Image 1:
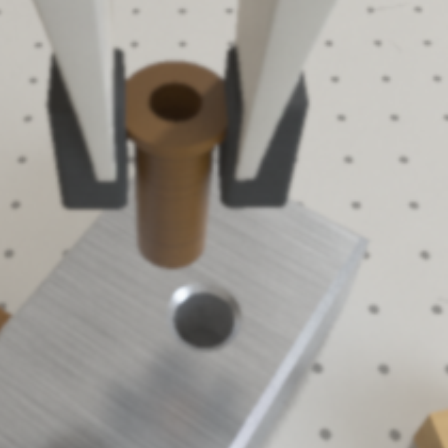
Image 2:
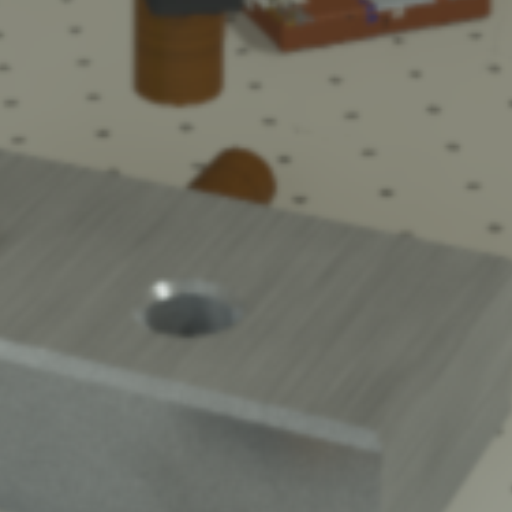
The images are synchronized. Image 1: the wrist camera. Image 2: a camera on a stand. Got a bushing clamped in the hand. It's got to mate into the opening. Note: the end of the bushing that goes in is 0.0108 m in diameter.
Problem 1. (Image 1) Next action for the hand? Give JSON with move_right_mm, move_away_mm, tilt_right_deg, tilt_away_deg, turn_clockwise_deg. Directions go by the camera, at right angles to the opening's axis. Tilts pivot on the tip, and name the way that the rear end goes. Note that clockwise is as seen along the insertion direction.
{"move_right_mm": 5.9, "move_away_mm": 0.4, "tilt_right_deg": -1, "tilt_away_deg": -1, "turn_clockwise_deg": 0}
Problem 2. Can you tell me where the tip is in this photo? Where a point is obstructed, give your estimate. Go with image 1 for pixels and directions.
(171, 239)
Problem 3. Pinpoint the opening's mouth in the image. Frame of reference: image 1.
(204, 316)
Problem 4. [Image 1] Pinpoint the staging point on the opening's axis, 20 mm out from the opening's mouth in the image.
(207, 261)
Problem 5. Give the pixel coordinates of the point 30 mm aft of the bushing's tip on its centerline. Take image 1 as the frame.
(175, 109)
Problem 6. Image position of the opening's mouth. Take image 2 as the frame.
(188, 307)
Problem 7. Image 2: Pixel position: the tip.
(178, 86)
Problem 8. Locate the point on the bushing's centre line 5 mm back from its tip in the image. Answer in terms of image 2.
(178, 48)
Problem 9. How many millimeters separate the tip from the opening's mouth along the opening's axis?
27 mm
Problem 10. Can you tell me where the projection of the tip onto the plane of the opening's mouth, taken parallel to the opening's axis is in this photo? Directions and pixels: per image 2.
(180, 284)
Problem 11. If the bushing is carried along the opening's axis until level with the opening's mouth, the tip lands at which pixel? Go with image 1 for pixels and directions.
(171, 317)
